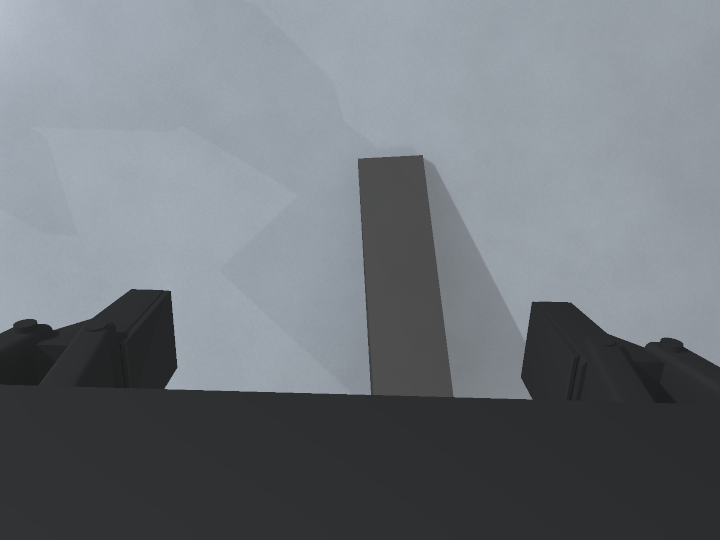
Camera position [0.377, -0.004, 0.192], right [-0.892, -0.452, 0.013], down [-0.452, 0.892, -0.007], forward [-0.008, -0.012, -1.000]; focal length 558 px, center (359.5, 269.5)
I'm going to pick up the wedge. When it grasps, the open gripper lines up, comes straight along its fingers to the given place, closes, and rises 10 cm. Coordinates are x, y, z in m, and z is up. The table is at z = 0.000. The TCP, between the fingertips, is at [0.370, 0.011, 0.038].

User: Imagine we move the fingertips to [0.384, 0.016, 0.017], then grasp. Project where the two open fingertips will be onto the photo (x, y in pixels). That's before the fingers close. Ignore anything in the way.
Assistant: [148, 316] and [458, 325]

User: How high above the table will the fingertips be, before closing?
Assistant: 0.017 m

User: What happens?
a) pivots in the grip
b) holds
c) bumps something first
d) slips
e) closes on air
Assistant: b

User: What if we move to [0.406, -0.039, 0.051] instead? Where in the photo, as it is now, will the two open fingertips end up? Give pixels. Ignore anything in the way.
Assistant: [120, 93] and [501, 106]

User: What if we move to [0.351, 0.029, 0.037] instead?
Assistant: [205, 419] and [554, 428]

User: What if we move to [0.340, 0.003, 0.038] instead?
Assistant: [285, 352] and [635, 362]
